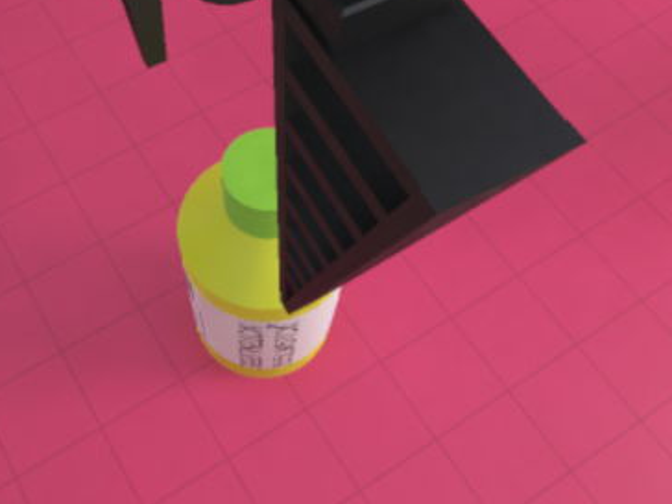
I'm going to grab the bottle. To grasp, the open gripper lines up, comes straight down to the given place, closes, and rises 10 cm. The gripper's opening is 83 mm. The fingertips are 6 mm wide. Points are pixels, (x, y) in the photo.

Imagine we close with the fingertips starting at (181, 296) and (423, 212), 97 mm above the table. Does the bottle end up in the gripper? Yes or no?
No
